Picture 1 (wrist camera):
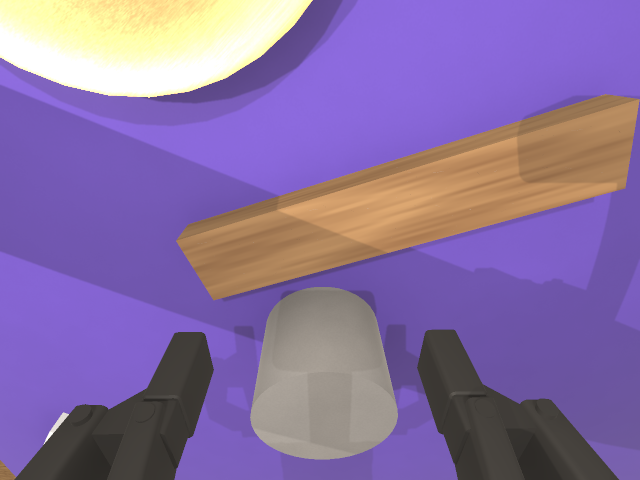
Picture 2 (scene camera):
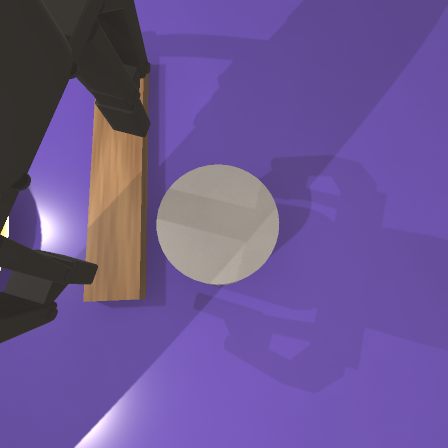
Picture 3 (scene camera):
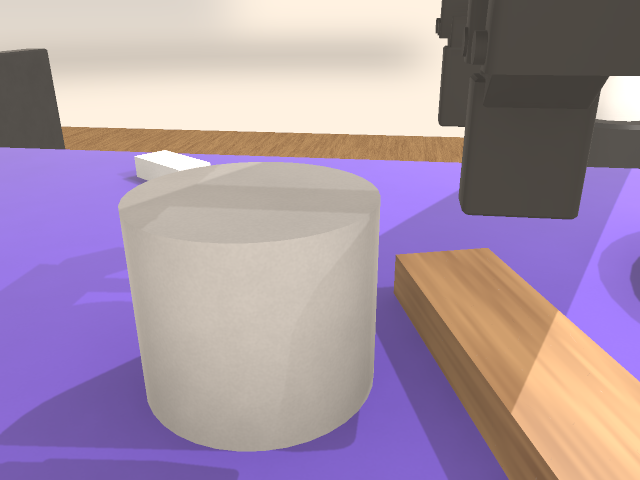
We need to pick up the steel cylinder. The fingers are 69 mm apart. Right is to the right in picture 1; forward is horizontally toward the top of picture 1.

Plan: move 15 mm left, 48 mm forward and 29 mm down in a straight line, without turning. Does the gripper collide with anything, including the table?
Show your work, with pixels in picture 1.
Path of the gripper's tip: [315, 350] to [269, 180]
Height above the table: 65 mm to 36 mm
Nothing is in the way.
Answer: No.
